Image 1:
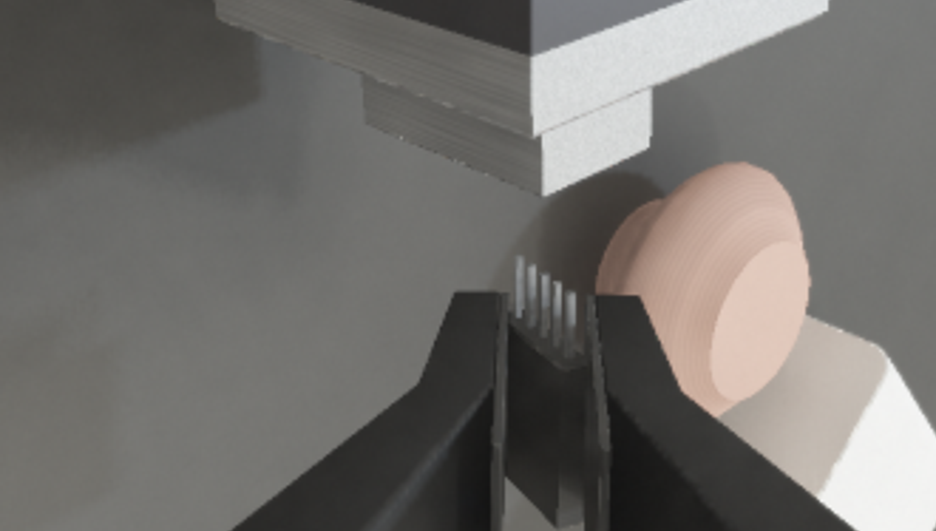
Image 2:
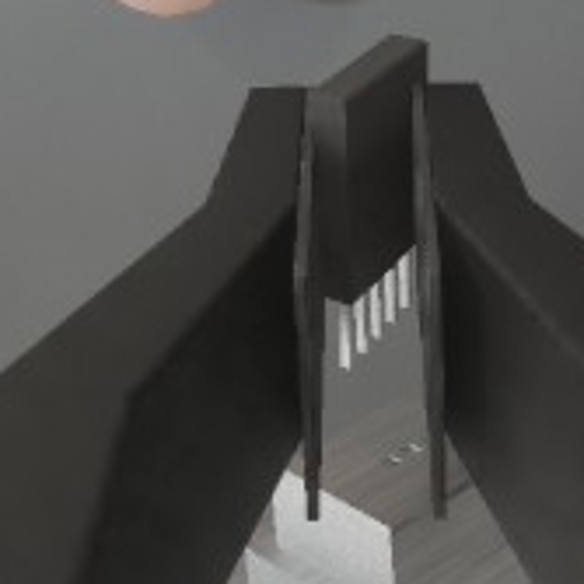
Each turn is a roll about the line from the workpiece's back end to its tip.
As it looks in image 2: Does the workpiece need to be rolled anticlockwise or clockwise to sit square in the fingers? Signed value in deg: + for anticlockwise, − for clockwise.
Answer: +30
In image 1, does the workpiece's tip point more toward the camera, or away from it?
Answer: toward
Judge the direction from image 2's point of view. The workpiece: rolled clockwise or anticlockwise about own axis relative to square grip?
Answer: clockwise
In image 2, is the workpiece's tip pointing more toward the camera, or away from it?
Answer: away
